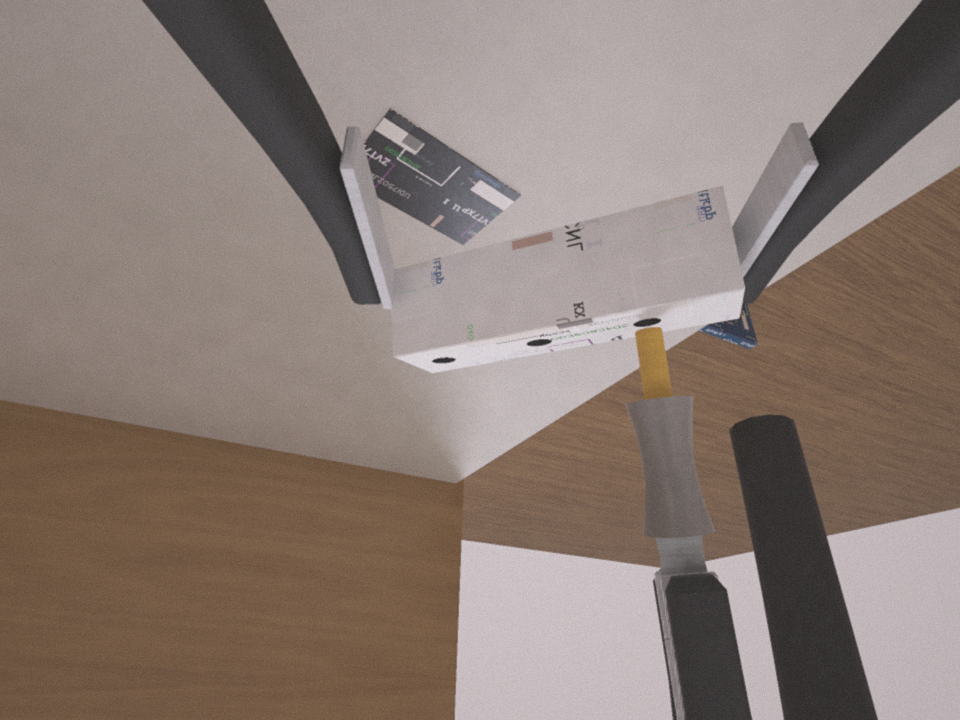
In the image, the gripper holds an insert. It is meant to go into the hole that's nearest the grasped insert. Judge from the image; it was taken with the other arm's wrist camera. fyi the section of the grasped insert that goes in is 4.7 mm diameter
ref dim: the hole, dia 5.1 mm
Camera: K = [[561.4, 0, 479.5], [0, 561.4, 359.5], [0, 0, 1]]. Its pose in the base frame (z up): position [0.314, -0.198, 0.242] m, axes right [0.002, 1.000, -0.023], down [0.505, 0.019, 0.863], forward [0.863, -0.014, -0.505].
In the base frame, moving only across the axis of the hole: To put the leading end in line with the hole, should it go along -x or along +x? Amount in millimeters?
+x, 2.2 mm
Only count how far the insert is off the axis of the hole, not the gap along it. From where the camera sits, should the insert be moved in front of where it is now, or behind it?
behind
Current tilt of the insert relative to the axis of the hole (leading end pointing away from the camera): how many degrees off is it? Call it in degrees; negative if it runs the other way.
-4
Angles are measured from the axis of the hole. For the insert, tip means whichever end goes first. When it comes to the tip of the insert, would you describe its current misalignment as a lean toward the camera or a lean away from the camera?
Toward
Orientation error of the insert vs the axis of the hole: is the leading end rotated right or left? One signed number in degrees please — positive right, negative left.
+1
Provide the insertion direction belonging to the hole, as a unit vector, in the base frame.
[-0.27, -0.10, -0.96]
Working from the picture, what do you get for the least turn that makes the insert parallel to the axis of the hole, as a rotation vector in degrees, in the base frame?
[0, -4, 0]
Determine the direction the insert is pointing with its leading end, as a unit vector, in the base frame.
[-0.34, -0.11, -0.94]
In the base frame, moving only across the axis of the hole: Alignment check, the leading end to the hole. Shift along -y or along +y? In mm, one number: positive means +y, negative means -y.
+0.8
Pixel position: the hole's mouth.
[647, 322]
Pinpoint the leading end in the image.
[648, 330]
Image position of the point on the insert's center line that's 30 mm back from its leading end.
[673, 502]
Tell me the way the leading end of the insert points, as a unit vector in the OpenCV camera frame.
[-0.09, -0.98, 0.18]
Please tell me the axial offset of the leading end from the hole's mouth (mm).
2.1 mm
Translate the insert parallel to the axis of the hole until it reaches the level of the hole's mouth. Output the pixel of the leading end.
[646, 318]
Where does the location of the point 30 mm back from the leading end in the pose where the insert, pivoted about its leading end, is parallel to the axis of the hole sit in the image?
[677, 503]
